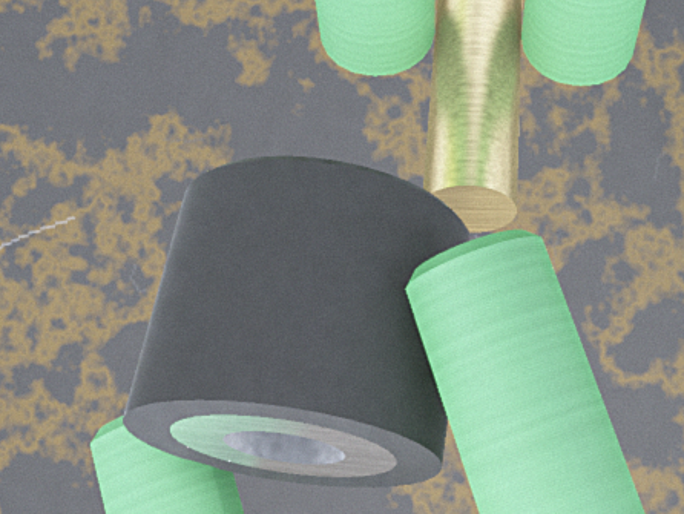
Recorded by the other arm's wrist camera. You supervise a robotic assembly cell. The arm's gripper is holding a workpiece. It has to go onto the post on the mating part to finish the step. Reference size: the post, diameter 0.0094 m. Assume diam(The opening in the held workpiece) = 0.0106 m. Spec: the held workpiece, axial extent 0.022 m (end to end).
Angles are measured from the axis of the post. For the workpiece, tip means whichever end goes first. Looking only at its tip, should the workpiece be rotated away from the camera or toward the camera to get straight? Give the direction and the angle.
Away from the camera, 5.1°
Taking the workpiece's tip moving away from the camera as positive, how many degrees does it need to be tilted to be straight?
5.1°
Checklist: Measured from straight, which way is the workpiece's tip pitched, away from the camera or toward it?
The tip is pitched 5.1° toward the camera.
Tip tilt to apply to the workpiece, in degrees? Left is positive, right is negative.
+3.9°
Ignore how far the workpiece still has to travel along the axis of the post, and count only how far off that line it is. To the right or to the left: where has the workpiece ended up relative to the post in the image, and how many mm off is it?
To the left, 13.4 mm
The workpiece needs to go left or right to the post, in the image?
Right
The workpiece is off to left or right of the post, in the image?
Left
